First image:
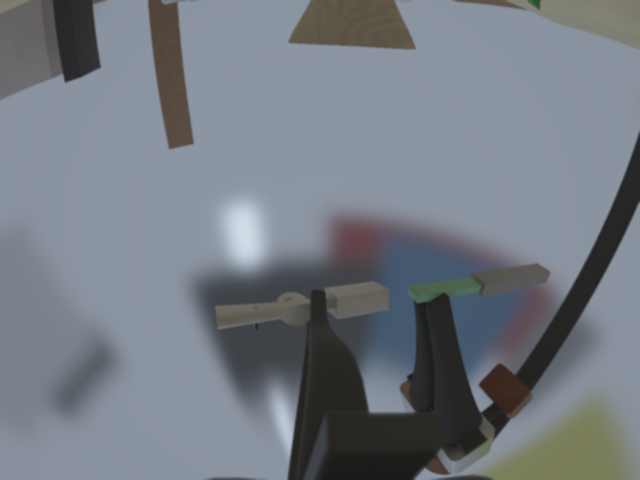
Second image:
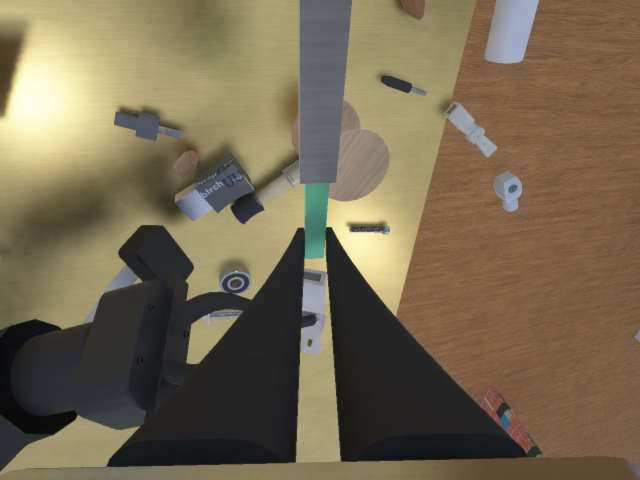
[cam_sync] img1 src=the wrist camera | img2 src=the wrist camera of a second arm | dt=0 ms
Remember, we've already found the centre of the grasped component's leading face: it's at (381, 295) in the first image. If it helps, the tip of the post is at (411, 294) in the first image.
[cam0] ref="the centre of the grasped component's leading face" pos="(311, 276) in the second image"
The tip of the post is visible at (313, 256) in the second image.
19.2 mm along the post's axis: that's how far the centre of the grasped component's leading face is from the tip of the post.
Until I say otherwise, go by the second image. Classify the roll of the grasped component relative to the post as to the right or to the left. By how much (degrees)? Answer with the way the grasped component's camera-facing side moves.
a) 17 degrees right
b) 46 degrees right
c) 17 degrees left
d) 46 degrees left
c
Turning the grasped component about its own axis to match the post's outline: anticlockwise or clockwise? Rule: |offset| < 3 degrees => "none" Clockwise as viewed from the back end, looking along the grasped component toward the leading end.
clockwise
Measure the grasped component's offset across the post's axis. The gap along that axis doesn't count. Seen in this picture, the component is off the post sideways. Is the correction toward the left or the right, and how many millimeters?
Toward the right, 0.8 mm
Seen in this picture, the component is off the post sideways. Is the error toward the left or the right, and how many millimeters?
Toward the left, 0.8 mm
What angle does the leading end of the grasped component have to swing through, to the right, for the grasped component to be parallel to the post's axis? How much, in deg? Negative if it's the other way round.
+1
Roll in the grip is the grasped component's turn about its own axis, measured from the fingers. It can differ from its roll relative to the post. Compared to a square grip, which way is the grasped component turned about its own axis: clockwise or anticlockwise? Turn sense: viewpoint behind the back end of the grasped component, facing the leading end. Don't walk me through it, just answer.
anticlockwise
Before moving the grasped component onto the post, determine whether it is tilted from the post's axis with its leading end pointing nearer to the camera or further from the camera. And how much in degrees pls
4 degrees further
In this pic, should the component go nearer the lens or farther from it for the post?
Nearer
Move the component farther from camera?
No
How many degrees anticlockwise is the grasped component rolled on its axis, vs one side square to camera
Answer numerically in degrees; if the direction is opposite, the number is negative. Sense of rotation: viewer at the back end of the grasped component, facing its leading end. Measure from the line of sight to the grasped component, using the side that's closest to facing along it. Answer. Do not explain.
+12
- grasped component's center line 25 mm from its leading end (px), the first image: (330, 303)
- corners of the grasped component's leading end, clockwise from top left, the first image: (373, 280), (389, 289), (388, 310), (373, 300)
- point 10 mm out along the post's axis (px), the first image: (395, 296)
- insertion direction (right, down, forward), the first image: [0.93, -0.02, 0.37]
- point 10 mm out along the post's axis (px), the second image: (313, 269)
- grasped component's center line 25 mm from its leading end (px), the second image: (311, 304)
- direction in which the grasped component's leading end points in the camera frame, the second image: [0.02, -0.71, -0.71]
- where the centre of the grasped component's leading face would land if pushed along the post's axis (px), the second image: (312, 252)
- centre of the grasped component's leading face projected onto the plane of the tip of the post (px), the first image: (413, 291)
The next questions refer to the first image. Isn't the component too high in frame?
Yes
